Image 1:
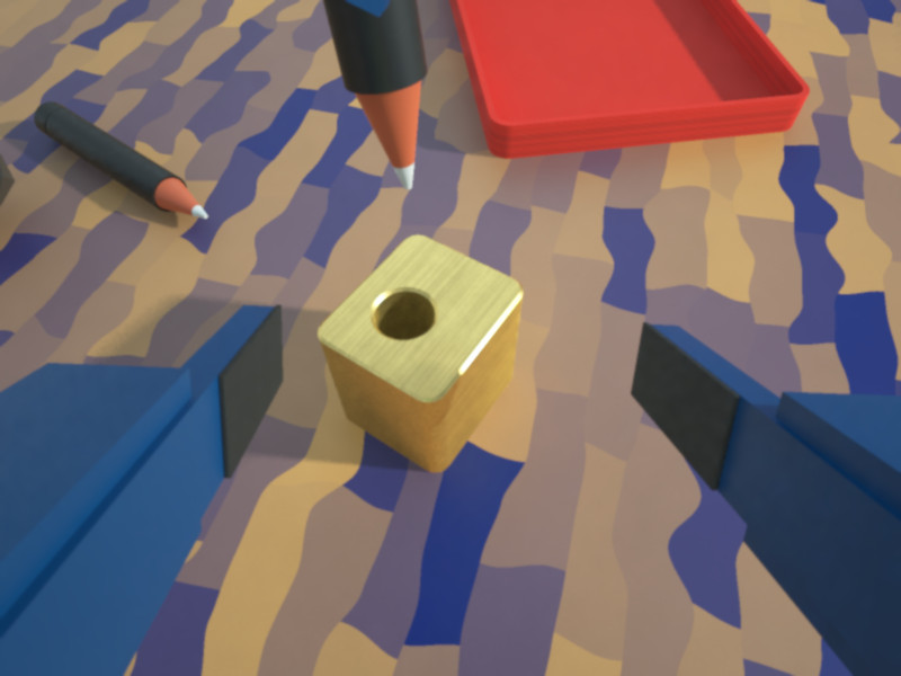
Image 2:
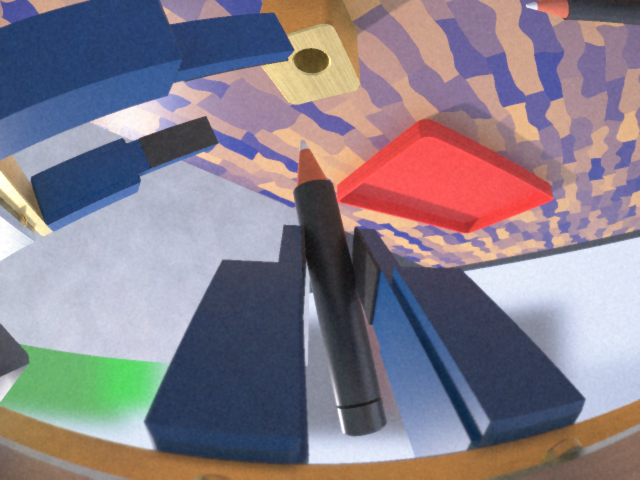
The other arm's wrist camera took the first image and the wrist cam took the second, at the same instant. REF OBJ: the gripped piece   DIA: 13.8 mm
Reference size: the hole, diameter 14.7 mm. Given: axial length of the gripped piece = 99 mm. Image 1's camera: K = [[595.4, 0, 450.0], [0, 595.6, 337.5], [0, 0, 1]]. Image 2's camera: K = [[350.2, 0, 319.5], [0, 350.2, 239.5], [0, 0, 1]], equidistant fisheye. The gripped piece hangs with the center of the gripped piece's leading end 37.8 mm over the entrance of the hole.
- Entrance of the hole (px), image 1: (404, 312)
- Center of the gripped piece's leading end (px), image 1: (408, 187)
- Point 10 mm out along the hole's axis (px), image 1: (400, 285)
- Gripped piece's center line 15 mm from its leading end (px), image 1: (392, 108)
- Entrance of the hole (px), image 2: (311, 62)
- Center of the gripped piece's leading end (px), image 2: (302, 140)
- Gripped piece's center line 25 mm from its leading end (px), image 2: (316, 202)
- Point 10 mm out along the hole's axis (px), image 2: (310, 79)
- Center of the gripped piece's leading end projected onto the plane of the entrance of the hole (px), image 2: (306, 67)
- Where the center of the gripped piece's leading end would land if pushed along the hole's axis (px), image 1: (420, 312)

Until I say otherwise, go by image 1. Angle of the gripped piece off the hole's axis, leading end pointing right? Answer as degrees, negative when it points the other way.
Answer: 5

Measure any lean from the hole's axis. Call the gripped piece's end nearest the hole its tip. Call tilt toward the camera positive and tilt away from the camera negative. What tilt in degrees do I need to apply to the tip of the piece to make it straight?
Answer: -12°

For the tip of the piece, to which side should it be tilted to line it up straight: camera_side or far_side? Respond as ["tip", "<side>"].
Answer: ["tip", "far_side"]

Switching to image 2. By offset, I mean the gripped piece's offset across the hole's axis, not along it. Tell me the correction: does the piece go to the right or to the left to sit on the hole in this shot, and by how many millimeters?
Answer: To the right, 2 millimeters

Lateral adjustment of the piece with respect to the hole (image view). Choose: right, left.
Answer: Right
